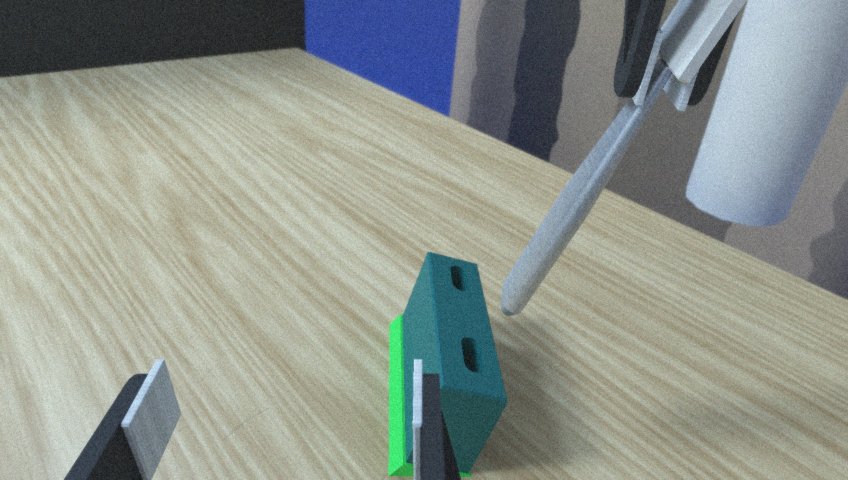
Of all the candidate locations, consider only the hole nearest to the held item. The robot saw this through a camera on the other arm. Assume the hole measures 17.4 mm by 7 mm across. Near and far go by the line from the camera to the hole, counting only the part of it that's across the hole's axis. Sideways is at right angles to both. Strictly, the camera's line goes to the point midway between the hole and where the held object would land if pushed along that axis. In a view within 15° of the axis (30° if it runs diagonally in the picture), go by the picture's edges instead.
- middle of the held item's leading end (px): (506, 305)
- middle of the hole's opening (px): (472, 354)
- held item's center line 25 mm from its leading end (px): (546, 244)
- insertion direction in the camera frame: [-0.31, 0.82, 0.48]
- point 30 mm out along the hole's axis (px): (505, 285)
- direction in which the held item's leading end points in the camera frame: [-0.39, 0.76, 0.52]
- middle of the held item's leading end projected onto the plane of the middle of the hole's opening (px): (475, 367)

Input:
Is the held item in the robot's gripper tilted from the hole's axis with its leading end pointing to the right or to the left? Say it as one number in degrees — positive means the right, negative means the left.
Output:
-6

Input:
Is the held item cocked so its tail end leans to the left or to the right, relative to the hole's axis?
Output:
right

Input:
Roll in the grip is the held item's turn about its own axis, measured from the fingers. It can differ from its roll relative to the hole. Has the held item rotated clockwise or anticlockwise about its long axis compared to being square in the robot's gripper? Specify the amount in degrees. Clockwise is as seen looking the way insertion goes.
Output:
0°

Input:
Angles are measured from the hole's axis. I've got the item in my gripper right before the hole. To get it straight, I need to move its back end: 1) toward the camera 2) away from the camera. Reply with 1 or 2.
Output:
2

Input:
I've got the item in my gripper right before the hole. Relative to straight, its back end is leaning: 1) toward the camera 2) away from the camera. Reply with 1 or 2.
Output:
1

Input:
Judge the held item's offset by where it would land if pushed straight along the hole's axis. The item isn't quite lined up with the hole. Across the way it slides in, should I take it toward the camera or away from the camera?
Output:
away

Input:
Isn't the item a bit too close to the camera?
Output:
Yes

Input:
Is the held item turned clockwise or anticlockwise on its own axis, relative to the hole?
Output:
clockwise

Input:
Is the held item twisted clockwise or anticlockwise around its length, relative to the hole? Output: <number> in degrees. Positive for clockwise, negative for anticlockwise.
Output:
9

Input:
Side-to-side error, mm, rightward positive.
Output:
2.9 mm

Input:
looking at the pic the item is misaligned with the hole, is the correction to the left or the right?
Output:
to the left

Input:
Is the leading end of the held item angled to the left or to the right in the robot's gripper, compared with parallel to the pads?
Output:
left
